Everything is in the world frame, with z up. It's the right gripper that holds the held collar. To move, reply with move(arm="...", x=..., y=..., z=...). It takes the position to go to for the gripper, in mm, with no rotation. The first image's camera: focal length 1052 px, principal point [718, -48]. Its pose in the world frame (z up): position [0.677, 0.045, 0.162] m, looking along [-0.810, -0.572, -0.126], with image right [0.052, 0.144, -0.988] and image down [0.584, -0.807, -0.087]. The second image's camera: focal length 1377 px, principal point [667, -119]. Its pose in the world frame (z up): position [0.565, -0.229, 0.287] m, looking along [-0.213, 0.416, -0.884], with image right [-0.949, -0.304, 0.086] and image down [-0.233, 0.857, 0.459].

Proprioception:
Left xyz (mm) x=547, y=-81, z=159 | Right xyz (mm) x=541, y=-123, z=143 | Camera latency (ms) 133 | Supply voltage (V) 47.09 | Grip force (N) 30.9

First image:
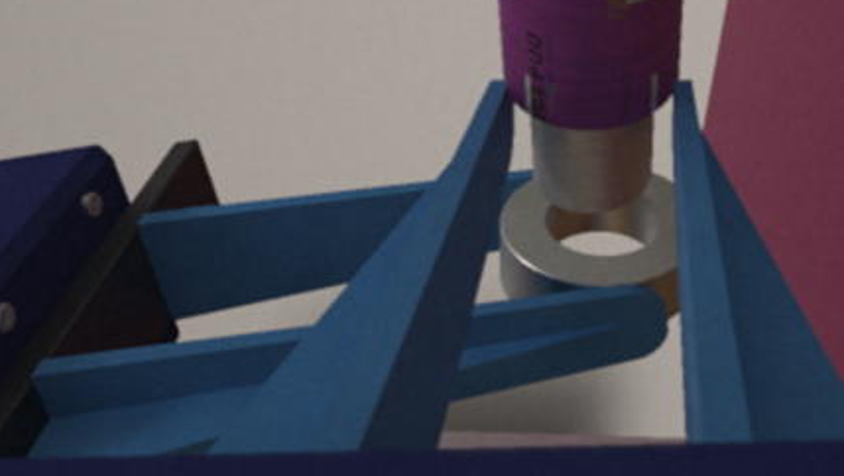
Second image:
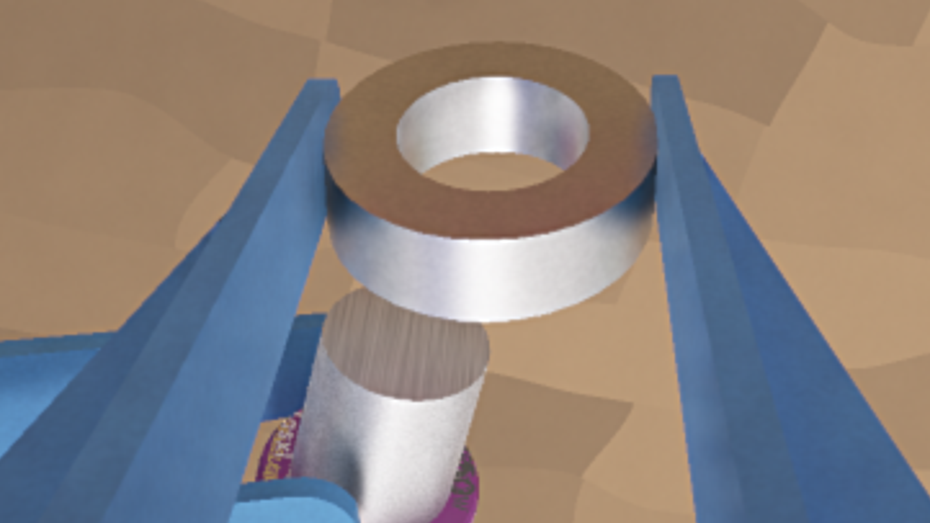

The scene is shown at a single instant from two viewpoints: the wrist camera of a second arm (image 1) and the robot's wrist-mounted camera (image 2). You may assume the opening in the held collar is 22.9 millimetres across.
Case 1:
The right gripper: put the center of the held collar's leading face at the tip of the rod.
move(arm="right", x=547, y=-103, z=146)
